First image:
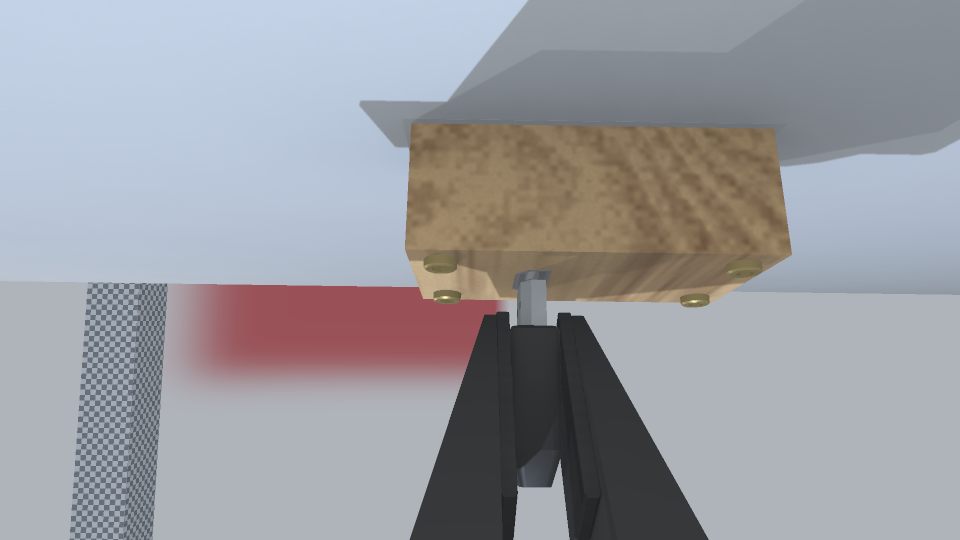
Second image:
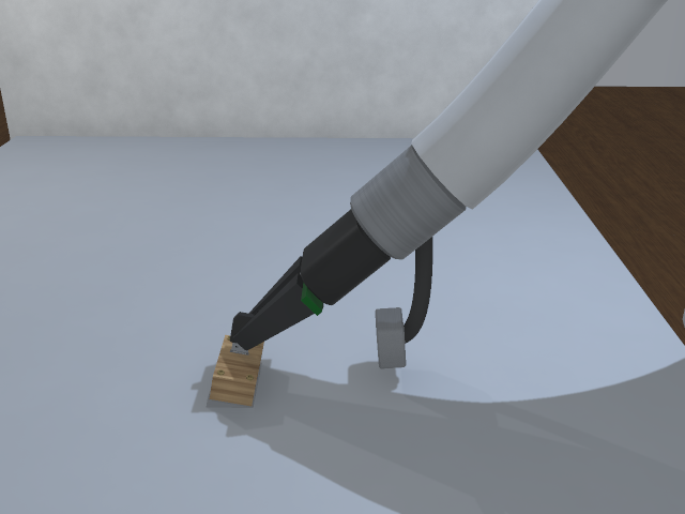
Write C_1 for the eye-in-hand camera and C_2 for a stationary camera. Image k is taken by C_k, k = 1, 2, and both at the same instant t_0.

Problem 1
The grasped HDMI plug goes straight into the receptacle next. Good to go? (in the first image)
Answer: Yes. It's lined up and straight, so guide it straight in.
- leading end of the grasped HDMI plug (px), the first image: (530, 288)
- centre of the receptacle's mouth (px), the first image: (530, 281)
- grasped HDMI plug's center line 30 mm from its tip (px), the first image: (532, 451)
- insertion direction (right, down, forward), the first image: [0.01, -0.96, 0.28]
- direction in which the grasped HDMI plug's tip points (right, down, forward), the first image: [0.01, -0.96, 0.28]
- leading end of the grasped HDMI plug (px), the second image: (239, 350)
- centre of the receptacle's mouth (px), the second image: (239, 351)
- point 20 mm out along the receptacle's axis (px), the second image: (243, 331)
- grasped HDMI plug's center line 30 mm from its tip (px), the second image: (245, 320)
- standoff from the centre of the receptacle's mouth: 1 mm
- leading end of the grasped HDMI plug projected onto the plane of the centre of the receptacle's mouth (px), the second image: (239, 351)
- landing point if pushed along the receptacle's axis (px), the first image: (530, 281)
